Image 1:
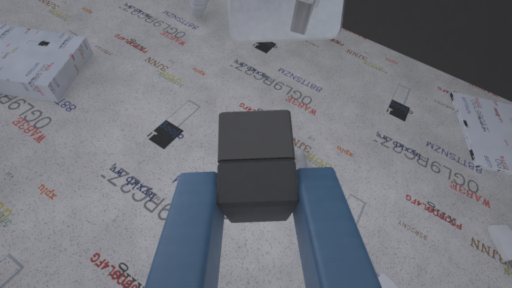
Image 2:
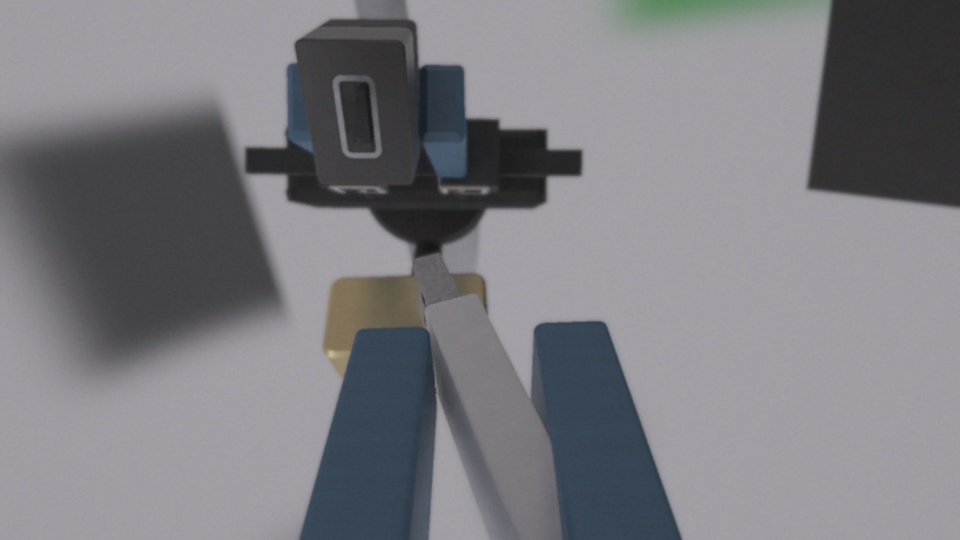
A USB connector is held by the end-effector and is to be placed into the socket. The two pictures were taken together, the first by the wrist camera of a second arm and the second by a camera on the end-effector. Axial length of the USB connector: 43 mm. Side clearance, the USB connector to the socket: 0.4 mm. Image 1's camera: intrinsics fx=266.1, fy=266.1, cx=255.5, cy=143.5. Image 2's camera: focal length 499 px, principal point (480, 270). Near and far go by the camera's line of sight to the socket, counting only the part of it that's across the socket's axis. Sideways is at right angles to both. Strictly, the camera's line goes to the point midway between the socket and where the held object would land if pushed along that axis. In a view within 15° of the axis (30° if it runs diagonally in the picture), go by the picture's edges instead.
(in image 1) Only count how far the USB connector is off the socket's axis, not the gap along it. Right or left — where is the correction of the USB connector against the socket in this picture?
Left

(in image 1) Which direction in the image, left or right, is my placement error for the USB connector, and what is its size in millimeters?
Right, 15.3 mm

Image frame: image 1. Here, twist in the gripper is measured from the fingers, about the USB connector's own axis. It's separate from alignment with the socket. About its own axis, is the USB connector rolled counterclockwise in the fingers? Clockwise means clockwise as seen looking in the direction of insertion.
No

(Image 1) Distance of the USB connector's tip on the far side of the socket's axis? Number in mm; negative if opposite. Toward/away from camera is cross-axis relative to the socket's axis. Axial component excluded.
-16.9

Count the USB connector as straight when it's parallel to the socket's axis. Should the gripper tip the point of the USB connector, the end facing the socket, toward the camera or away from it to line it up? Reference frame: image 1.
Toward the camera

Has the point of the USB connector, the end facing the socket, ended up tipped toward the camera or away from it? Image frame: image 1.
Away from it

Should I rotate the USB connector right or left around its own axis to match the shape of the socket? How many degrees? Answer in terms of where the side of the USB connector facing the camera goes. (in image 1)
Left, 2 deg

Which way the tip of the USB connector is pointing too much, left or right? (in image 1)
It points too much to the left.

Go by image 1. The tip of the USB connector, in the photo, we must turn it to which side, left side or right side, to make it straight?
right

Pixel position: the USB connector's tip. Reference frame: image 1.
(300, 19)

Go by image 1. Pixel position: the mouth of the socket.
(255, 132)

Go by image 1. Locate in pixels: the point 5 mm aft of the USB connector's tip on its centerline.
(305, 4)

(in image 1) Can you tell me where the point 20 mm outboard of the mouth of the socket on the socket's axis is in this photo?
(253, 77)

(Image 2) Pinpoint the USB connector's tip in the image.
(428, 282)

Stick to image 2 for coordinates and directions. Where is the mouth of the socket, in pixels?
(358, 118)

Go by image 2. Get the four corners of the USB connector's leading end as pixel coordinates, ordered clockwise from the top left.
(411, 258), (440, 251), (443, 303), (417, 310)

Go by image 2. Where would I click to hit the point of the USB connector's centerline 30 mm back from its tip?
(500, 451)

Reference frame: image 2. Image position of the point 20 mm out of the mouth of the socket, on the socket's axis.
(332, 161)

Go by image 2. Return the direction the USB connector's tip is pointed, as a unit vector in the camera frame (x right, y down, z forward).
[-0.35, -0.66, 0.66]

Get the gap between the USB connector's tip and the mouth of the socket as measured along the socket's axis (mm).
24.3 mm

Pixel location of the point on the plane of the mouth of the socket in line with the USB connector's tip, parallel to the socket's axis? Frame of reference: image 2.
(436, 211)

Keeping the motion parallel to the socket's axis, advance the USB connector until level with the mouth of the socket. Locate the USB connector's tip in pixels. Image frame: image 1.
(311, 95)

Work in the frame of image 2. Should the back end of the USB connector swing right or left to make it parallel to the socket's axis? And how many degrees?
Left, 22 deg

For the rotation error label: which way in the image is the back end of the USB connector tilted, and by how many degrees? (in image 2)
Right, 22°
